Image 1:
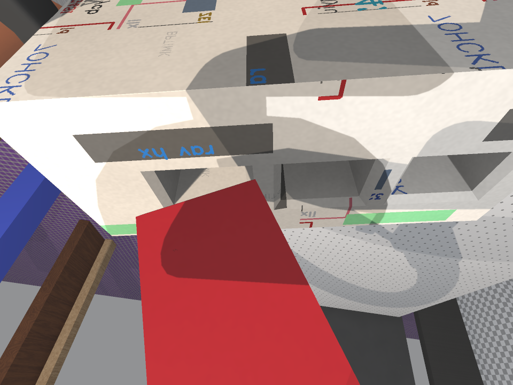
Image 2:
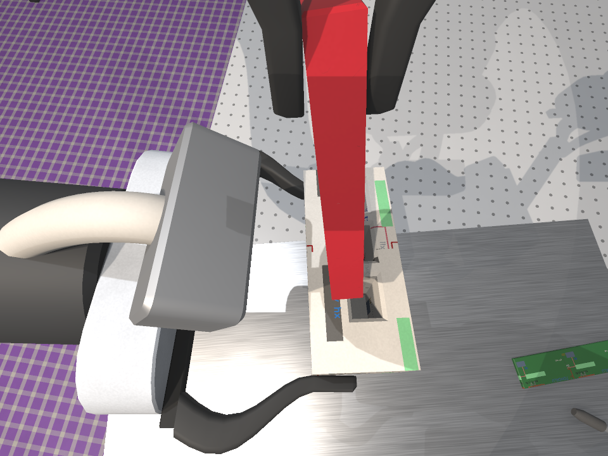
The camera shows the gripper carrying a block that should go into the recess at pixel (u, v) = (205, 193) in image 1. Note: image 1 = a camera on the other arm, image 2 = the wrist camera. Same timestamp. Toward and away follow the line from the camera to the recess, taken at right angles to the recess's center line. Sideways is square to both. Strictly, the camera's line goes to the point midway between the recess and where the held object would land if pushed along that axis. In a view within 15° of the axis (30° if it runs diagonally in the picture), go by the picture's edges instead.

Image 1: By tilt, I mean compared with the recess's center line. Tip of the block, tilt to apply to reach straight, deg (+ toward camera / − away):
10.8°
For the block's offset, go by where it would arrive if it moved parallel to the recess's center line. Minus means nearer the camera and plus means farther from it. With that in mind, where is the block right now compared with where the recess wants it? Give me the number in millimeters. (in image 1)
-9 mm
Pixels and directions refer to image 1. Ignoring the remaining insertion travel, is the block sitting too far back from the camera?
No.
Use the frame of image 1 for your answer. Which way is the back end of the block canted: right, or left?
It's canted right.
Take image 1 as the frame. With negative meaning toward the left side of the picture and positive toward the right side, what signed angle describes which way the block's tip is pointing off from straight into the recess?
-17.0°
